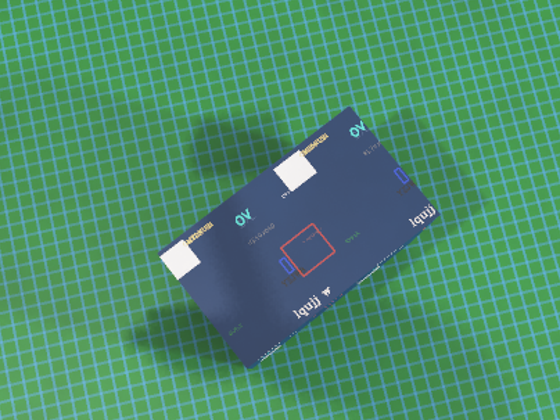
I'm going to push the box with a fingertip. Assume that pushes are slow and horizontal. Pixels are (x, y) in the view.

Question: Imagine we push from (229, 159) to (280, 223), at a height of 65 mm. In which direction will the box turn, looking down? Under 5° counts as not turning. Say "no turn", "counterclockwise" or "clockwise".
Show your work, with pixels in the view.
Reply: In the view, it goes mostly down.
The center of mass is at (296, 248). Projected to the push's height, it's at (297, 243).
The push's line passes through the center of mass.
Pushing down, through the center of mass, slides it with almost no turn.
Answer: no turn
